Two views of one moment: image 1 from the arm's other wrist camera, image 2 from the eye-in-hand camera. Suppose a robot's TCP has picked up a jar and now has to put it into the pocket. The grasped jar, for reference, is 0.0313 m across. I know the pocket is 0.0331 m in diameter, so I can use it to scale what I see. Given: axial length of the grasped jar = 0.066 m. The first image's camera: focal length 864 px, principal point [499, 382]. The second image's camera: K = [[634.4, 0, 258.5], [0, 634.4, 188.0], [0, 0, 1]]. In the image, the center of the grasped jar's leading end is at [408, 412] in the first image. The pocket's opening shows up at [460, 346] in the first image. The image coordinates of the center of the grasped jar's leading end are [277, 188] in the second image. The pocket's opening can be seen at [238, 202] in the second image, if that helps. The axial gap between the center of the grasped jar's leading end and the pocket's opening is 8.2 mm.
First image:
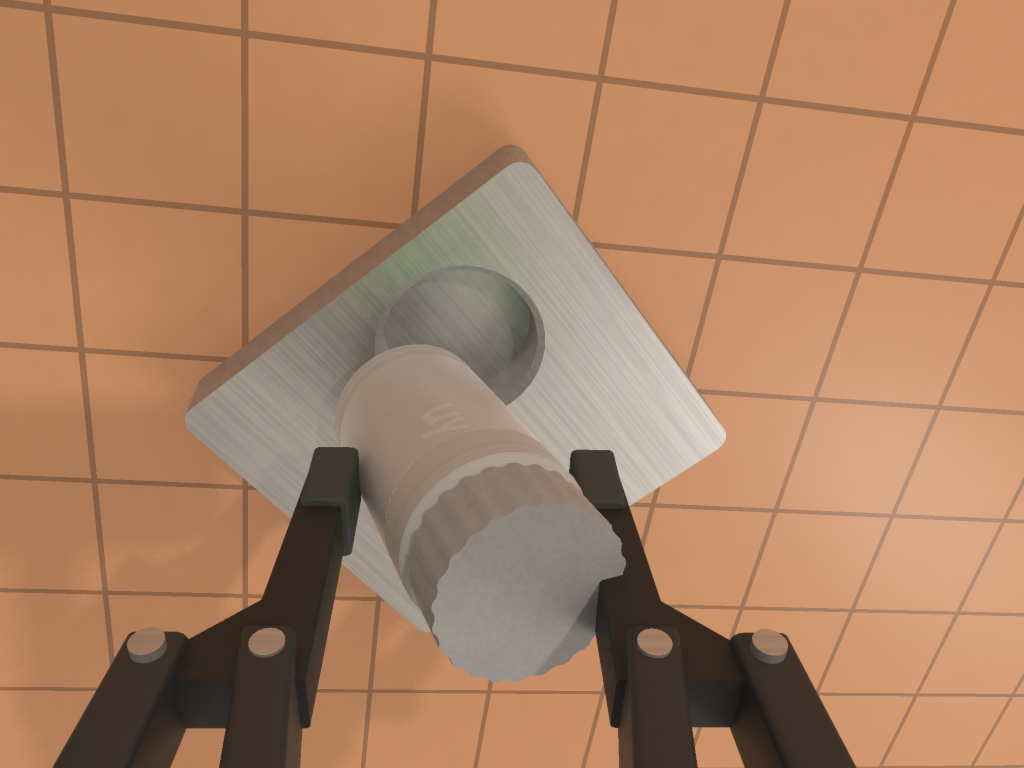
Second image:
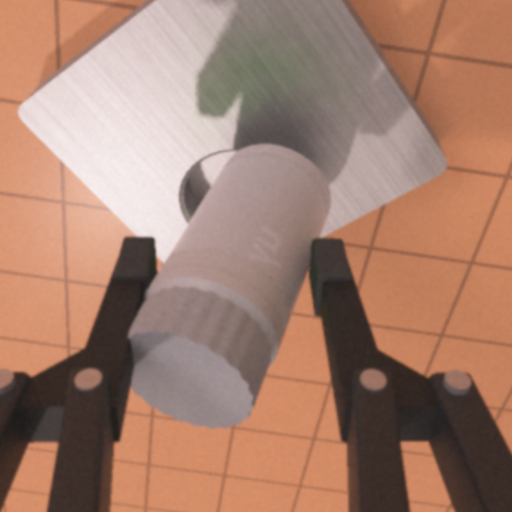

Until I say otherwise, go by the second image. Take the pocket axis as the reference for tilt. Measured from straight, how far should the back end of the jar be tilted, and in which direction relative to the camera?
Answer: 7°, toward the camera
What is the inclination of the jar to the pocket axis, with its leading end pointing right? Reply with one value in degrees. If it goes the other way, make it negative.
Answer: 14
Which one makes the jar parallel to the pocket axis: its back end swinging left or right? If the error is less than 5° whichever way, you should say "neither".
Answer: right
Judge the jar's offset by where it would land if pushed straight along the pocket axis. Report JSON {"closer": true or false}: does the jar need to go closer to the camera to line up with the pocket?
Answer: {"closer": false}
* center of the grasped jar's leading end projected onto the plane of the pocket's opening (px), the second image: [278, 172]
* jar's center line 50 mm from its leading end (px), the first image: [493, 537]
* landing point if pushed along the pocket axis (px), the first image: [407, 393]
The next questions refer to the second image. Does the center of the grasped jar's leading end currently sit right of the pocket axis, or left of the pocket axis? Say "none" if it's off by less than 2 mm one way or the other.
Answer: right
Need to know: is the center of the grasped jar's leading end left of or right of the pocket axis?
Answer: right
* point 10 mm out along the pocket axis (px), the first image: [464, 368]
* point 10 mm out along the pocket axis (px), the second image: [235, 221]
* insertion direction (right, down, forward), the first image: [-0.11, -0.48, 0.87]
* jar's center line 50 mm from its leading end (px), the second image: [211, 323]
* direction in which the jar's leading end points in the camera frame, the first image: [-0.36, -0.36, 0.86]
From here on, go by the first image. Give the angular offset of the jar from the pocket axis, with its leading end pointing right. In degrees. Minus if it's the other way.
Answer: -15
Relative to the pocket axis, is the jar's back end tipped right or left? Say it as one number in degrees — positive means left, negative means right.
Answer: -15
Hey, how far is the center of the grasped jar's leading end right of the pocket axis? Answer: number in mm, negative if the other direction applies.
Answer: -12.3
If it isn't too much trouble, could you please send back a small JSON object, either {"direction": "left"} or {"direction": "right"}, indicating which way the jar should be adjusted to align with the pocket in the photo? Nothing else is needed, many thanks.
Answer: {"direction": "right"}
